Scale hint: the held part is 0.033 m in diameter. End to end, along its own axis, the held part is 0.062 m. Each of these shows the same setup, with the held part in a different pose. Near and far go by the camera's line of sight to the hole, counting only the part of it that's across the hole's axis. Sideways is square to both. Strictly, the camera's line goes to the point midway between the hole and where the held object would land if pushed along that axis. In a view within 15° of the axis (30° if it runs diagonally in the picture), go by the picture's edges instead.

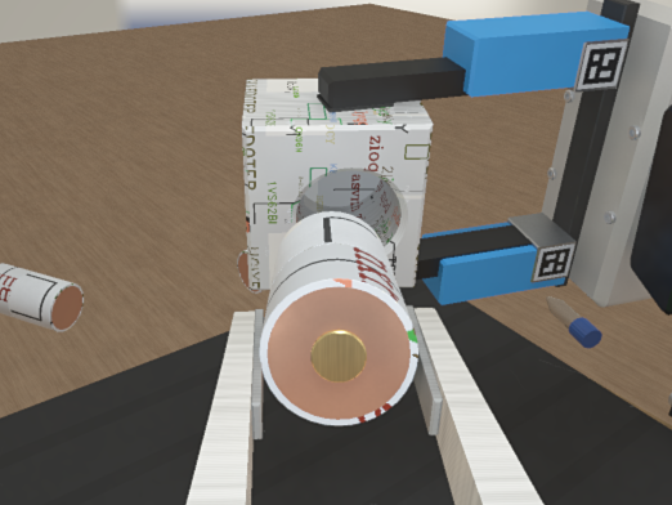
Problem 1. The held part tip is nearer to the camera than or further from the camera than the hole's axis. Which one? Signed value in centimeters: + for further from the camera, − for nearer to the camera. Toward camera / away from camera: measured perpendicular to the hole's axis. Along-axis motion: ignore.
+0.17
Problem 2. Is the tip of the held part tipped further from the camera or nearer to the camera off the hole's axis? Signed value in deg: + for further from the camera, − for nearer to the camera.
+17.8
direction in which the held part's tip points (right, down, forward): [0.03, -0.22, 0.98]
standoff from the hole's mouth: 2.02 cm

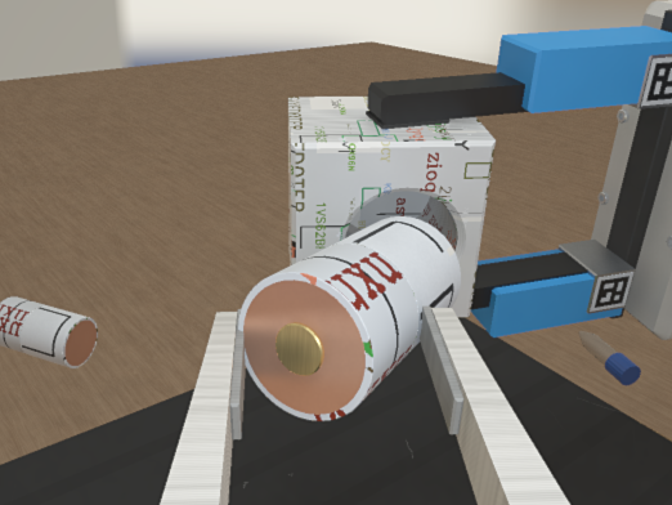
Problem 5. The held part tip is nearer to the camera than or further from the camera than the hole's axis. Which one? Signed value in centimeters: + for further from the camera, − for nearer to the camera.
+0.30
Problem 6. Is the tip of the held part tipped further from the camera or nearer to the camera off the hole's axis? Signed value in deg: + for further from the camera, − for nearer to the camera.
+25.5
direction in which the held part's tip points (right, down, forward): [0.51, -0.18, 0.84]
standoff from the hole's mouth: 0.93 cm

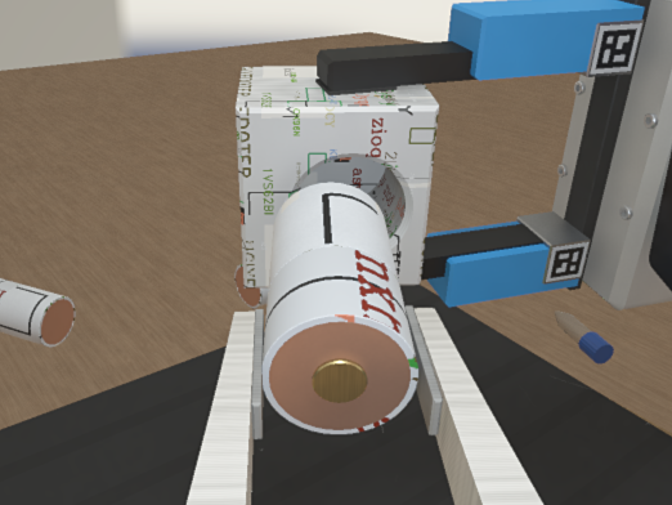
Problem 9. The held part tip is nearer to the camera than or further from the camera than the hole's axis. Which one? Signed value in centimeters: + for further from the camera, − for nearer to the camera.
+0.06
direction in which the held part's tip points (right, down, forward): [0.01, -0.47, 0.88]
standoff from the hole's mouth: 0.91 cm

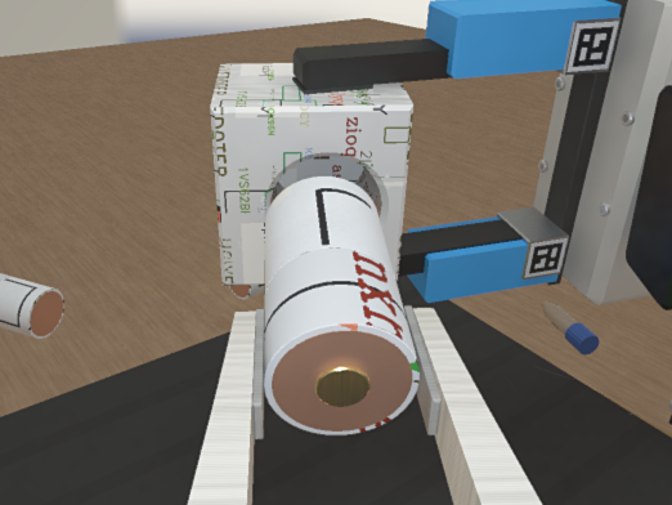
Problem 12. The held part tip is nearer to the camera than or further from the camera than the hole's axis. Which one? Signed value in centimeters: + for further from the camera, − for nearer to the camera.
-0.10
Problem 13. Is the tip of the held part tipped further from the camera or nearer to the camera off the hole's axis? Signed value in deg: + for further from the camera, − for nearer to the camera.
-2.7
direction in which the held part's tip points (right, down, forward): [-0.03, -0.52, 0.85]
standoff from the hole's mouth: 1.04 cm

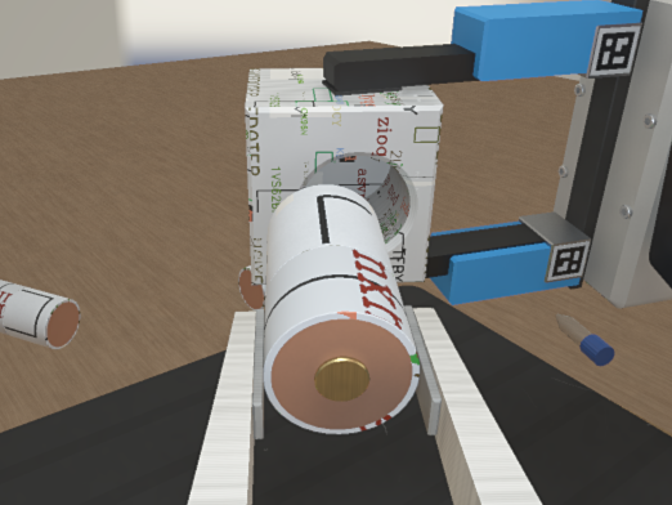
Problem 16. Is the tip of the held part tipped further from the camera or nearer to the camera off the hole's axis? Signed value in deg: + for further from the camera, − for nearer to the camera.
+0.4
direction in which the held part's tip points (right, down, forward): [-0.02, -0.45, 0.89]
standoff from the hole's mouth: 1.31 cm

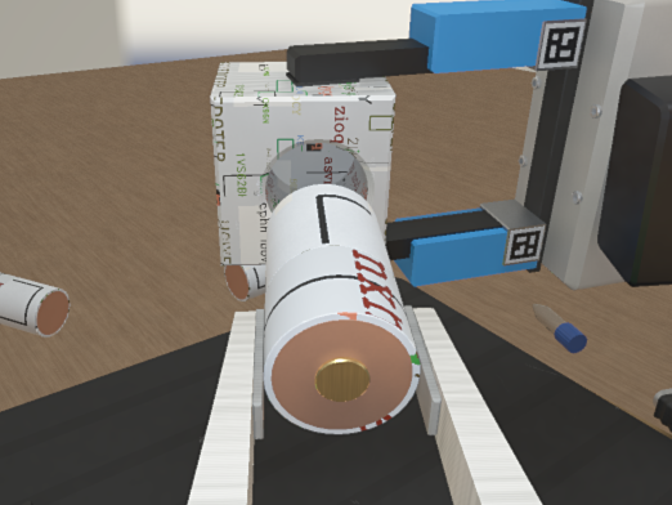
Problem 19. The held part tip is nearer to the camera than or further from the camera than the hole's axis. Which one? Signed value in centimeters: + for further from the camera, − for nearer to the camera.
0.00
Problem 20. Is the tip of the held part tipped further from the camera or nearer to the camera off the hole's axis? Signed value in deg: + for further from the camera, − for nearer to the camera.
0.0
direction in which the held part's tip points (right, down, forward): [-0.03, -0.45, 0.89]
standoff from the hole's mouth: 2.77 cm

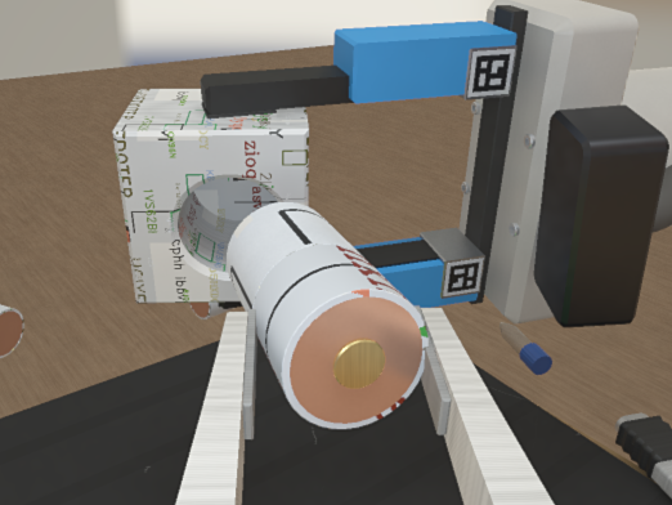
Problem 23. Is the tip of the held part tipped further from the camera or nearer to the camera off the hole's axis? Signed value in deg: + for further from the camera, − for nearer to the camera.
+9.7
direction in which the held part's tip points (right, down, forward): [-0.28, -0.30, 0.91]
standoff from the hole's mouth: 1.55 cm

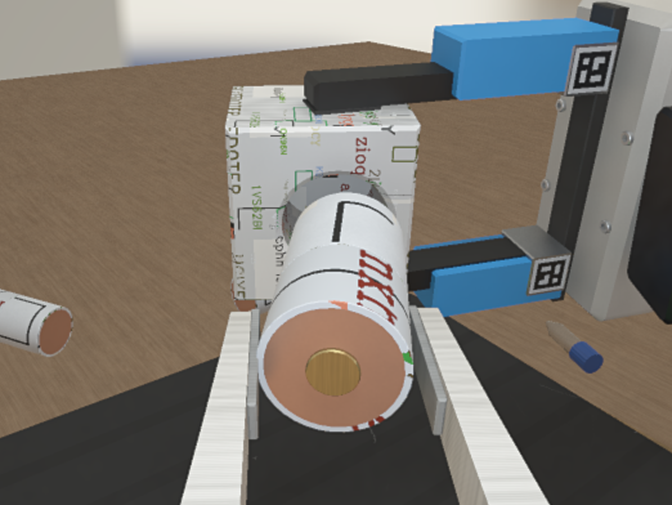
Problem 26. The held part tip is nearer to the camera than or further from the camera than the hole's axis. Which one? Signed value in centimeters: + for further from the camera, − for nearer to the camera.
-0.12
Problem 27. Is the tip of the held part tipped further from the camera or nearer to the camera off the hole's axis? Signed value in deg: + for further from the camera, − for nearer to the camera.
+6.1
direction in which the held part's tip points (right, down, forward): [0.12, -0.38, 0.92]
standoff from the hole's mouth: 1.39 cm
